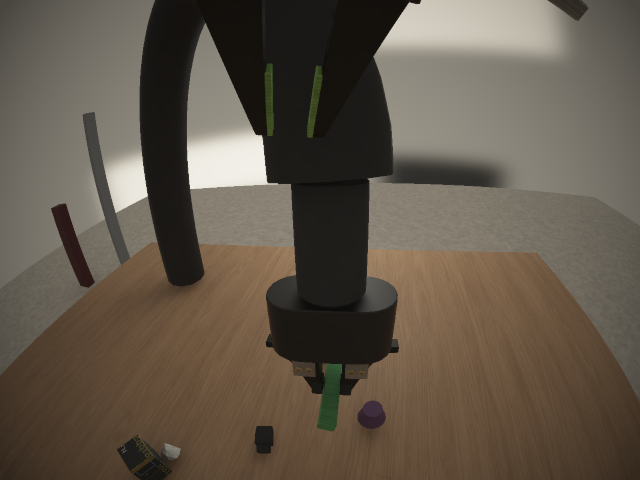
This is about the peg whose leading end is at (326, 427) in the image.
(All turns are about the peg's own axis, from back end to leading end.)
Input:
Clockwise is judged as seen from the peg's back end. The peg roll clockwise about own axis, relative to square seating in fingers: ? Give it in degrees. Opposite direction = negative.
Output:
-17

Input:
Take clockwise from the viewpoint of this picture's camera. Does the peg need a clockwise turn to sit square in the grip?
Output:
No

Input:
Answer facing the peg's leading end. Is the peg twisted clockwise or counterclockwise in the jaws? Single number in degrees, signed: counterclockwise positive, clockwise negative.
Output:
-17

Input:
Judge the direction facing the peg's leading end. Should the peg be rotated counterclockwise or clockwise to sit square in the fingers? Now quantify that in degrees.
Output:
17 degrees counterclockwise
